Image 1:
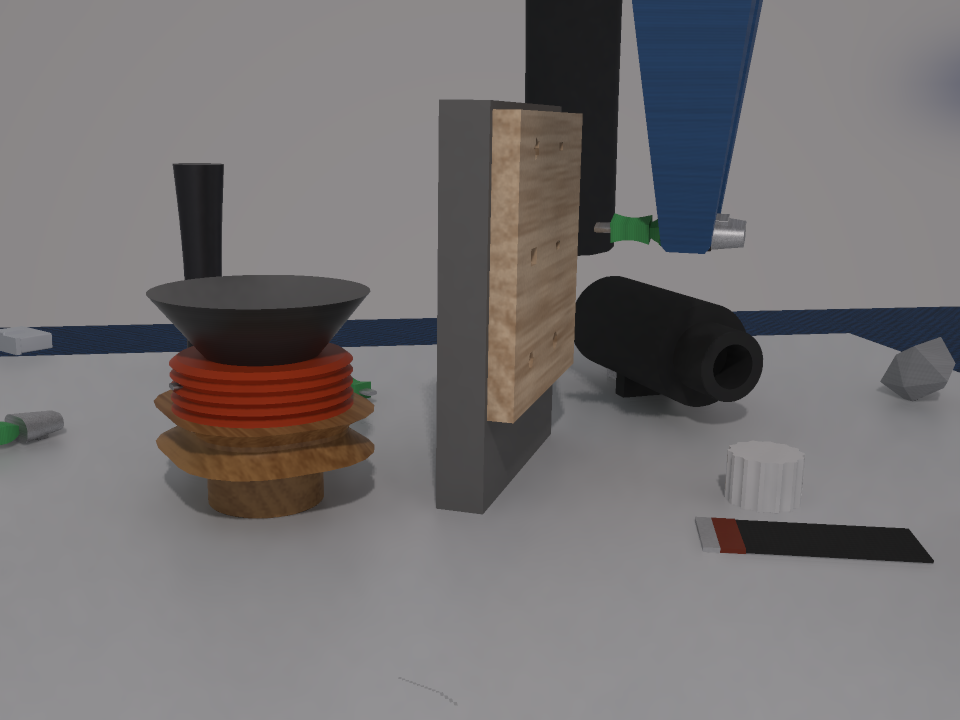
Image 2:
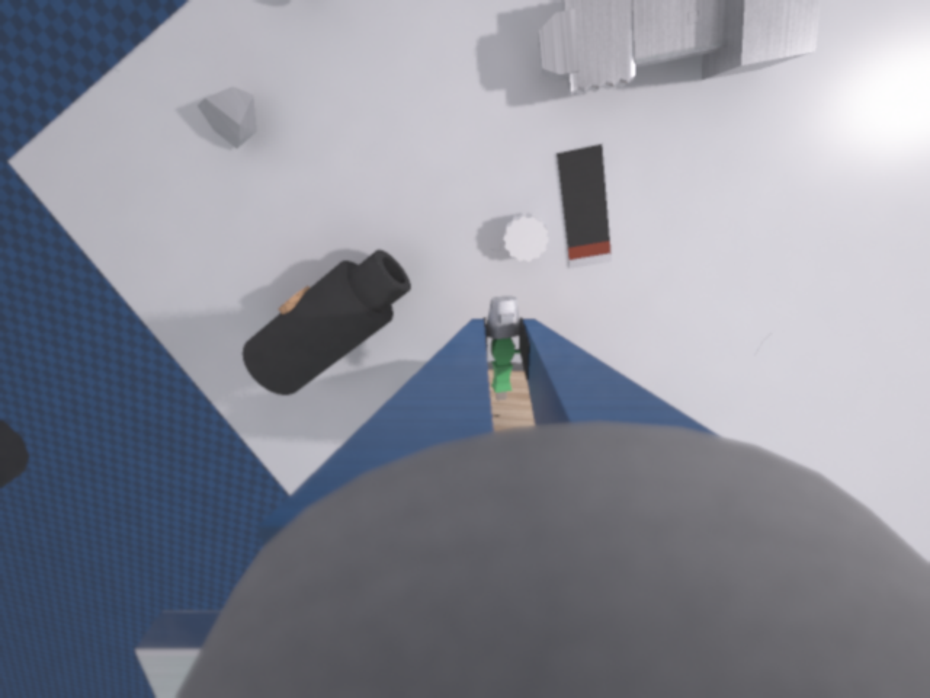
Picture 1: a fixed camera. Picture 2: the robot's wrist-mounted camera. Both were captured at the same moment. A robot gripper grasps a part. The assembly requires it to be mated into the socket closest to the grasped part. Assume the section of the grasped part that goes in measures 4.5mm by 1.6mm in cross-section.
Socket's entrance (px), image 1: (558, 245)
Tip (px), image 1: (595, 227)
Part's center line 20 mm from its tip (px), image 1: (668, 230)
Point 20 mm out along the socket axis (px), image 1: (628, 249)
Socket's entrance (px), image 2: (493, 415)
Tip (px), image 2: (501, 399)
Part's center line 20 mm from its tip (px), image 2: (502, 351)
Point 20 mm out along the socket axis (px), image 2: (494, 370)
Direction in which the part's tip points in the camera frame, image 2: [0.00, 0.92, 0.40]
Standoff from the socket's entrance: 11.1 mm
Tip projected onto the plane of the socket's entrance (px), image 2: (500, 423)
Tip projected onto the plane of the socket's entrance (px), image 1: (556, 225)
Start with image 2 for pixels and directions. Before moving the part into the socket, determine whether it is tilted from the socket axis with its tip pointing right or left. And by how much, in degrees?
0.0°
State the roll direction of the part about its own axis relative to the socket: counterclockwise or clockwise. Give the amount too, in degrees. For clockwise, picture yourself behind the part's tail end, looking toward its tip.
Can't tell exactly from this view: somewhere between 10.0° counterclockwise and 41.0° counterclockwise. A closer look or another angle would help.
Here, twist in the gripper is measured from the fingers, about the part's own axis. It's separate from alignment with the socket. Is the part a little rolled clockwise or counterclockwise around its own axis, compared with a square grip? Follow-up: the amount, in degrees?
Can't tell exactly from this view: probably between 7.0° counterclockwise and 39.0° counterclockwise. A closer look or another angle would help.
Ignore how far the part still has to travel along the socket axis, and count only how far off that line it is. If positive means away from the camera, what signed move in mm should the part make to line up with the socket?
+6.1 mm
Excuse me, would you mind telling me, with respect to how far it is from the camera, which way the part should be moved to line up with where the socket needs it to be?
Farther from the camera
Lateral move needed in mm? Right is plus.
-2.9 mm
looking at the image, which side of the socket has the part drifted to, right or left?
right
